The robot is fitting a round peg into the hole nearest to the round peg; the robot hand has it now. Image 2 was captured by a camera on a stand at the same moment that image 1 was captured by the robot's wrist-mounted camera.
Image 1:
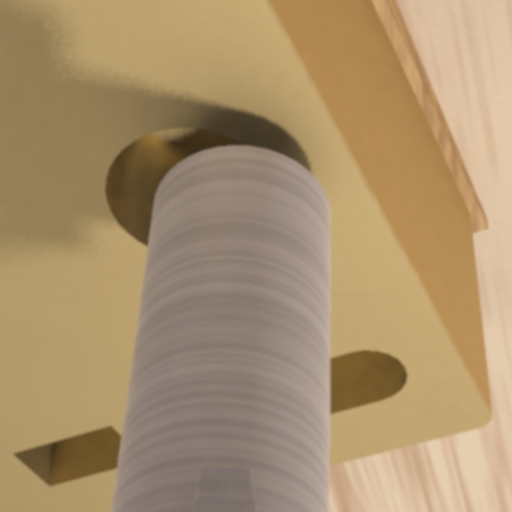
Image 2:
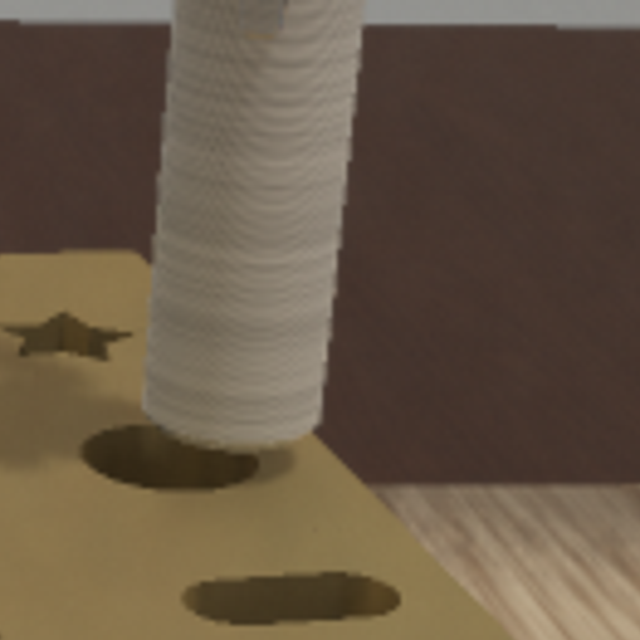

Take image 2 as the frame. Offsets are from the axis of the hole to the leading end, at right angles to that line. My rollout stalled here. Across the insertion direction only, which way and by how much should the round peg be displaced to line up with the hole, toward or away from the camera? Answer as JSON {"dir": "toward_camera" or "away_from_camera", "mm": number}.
{"dir": "toward_camera", "mm": 2.2}
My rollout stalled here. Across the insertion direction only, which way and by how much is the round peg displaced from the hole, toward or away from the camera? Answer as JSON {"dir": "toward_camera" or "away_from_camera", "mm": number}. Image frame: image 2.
{"dir": "away_from_camera", "mm": 2.2}
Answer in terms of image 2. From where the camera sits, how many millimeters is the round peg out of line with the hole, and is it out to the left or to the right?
8.0 mm, to the right
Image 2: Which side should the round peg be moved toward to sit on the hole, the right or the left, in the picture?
left
